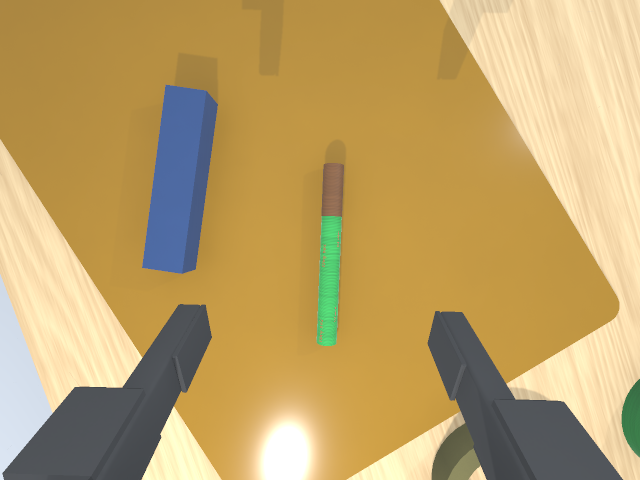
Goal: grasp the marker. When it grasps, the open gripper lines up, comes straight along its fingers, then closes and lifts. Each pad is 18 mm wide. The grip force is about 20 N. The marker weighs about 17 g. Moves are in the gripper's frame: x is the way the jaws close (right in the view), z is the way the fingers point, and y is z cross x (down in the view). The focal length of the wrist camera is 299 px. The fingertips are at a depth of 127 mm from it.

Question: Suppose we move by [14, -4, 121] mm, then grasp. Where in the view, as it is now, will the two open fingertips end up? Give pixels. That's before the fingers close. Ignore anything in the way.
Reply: [280, 210] and [401, 213]

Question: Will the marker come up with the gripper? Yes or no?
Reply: Yes

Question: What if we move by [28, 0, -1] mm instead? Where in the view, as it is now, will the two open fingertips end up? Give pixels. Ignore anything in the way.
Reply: [275, 325] and [500, 331]

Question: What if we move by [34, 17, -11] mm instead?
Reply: [288, 371] and [514, 378]
